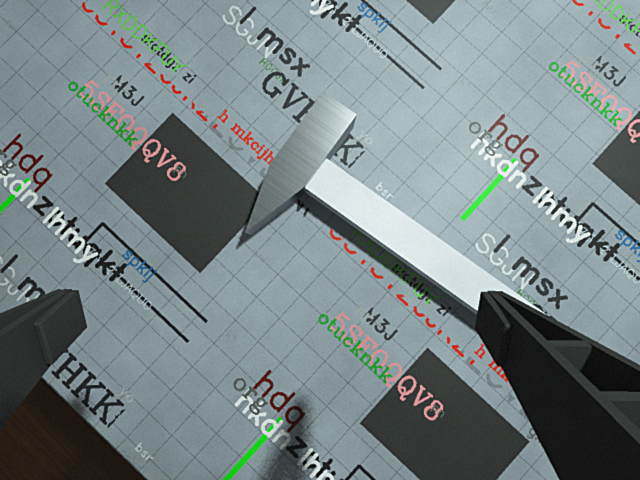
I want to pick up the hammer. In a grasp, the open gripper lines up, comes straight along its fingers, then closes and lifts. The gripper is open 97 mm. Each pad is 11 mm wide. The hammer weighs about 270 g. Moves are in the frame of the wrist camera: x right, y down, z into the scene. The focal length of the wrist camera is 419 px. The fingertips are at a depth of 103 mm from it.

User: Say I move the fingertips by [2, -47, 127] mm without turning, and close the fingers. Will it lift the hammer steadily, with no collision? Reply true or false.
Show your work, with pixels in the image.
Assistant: Open fingertips: [217, 185] and [394, 185]
Their height above the table: 9 mm
Way in: clear.
The fingers overlap it by 16 mm from their tips.
They meet a corner or a slope.
That's too steep for friction to hold.
Answer: false
